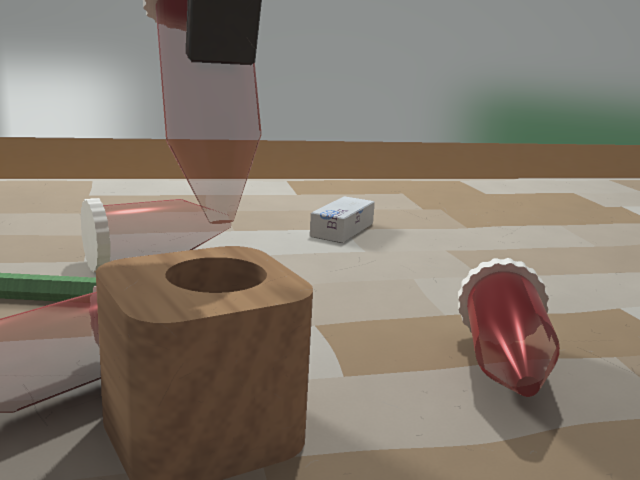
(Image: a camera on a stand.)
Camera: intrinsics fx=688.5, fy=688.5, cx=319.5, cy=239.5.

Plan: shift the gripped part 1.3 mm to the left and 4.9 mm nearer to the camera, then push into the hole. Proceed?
Not yet. Tilt the gripped part's tail end 5° to the right and 25° nearer to the camera, pivoting on its tip. Then make that move, and push it straight in.
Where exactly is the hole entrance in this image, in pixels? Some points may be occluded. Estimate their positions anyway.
(216, 273)
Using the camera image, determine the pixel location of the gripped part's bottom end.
(221, 221)
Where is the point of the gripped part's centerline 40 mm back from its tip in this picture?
(210, 89)
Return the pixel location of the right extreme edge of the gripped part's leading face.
(233, 220)
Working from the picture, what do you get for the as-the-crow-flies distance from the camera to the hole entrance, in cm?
20.2 cm
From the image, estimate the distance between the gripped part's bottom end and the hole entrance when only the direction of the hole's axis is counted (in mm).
14.3 mm
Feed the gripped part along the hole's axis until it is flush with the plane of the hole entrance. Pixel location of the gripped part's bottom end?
(221, 268)
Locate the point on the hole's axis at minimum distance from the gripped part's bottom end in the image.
(217, 226)
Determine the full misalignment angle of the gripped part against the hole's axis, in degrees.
26°
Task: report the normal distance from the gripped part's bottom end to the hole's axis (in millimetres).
5.0 mm
